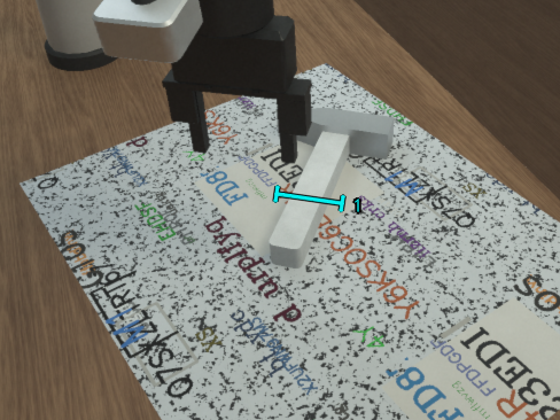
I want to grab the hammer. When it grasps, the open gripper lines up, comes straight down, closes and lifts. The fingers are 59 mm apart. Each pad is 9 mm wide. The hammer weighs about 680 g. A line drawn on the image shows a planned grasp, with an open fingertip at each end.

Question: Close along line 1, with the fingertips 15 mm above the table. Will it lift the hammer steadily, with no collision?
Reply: No.
